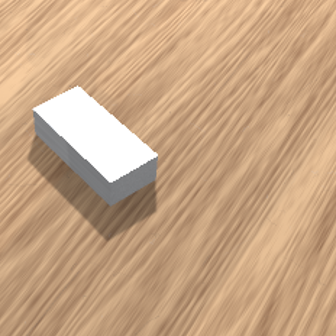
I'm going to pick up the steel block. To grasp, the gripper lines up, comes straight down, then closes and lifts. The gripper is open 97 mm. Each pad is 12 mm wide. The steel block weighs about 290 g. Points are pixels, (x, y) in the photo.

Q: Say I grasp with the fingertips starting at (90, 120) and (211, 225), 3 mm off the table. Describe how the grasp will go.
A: A finger hits the steel block on the way in.
